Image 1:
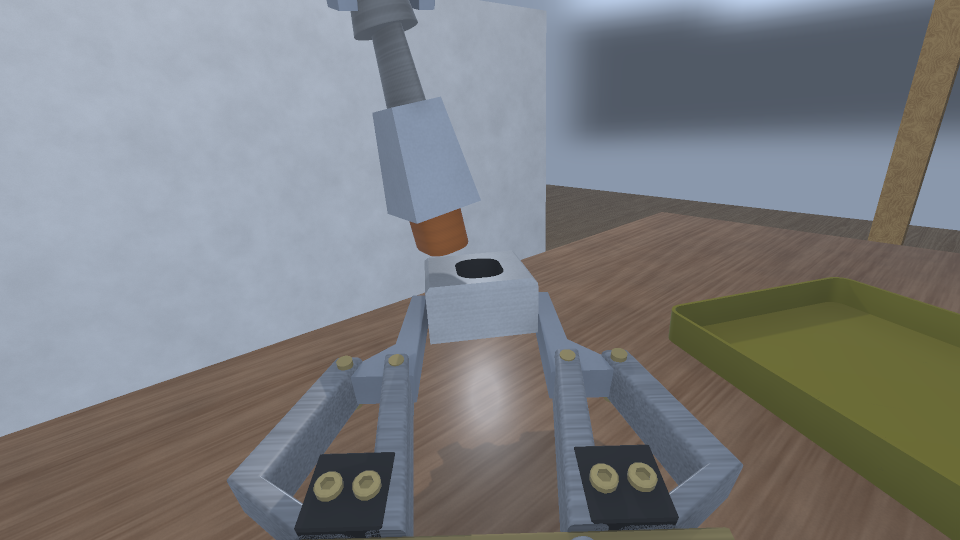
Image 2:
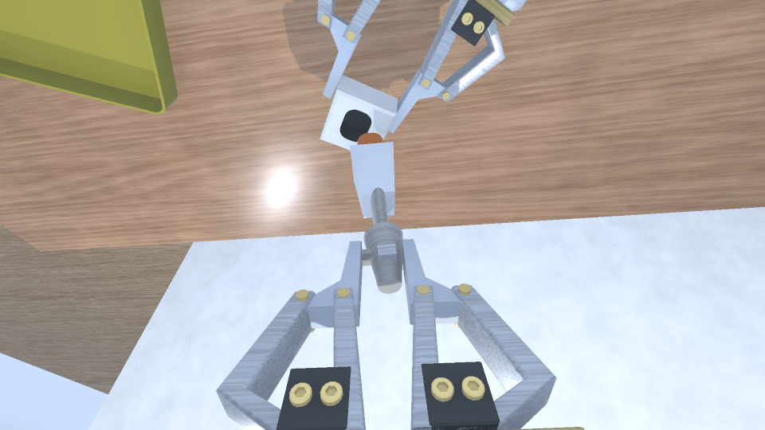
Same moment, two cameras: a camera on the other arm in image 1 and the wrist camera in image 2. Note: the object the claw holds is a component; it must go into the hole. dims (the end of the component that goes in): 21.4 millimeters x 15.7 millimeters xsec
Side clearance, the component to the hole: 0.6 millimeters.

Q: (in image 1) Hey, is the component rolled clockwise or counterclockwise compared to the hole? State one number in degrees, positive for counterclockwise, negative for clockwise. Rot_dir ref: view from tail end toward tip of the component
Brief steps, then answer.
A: Across its tip, its midline runs from (424, 253) to (459, 239)
Matched to the hole, that would run from (423, 251) to (462, 241)
So it's rolled about 24° counterclockwise
=> 24
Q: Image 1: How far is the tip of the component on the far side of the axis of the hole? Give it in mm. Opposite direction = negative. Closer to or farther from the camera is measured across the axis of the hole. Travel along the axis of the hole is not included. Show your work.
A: Image 1: tip at (442, 246), hole at (478, 267)
Image 2: tip at (370, 146), hole at (355, 126)
Let g be the gap along the axis, d the offset away from image 1's camera, and s the offset to the right in image 1
s ≈ -12.7 mm
In image 1 it looks 8.7 mm out along the axis: 0.95 g + 0.31 d + 0.01 s = 8.7
In image 2 it looks 9.8 mm out along the axis: 0.56 g + 0.8 d - 0.19 s = 9.8
Solving: g = 8.1 mm, d = 3.5 mm
=> 3.5
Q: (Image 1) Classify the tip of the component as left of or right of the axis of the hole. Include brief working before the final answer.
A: Tip at (442, 246), hole at (478, 267)
Gap along the axis ≈ 8.2 mm
Pushed straight in, it lands at (444, 267)
Its miss has a component of 34.0 px left
Scale that way ≈ 2.68 px/mm
Offset = 34.0 / 2.68 = 12.7 mm
=> left
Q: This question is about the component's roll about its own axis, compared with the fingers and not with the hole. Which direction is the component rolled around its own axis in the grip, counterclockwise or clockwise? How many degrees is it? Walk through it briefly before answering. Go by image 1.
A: Across its tip, its midline runs from (424, 253) to (459, 239)
Square in the fingers, that would run from (424, 253) to (459, 239)
So it's rolled about 0°
=> 0°
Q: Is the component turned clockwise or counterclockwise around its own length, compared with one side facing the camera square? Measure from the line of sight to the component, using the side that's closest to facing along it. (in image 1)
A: counterclockwise
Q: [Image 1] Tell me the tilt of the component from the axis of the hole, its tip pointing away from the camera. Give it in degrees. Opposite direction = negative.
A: 4
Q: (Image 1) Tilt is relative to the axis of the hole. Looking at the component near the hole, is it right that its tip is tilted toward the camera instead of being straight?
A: No
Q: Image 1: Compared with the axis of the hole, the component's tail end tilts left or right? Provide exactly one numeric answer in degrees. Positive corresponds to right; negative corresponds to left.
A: -9
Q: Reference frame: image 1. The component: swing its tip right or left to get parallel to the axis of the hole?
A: left
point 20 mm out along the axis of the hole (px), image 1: (475, 214)
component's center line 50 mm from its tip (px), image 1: (405, 104)
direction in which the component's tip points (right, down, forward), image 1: [0.21, 0.90, 0.38]
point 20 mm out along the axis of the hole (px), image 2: (351, 146)
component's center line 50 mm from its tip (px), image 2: (378, 205)
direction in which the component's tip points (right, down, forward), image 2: [-0.11, -0.75, 0.65]
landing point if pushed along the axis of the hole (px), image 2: (371, 138)
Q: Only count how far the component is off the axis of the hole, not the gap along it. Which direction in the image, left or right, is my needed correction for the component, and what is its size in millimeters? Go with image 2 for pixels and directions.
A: Left, 11.3 mm
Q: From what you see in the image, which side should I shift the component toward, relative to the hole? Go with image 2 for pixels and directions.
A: The left
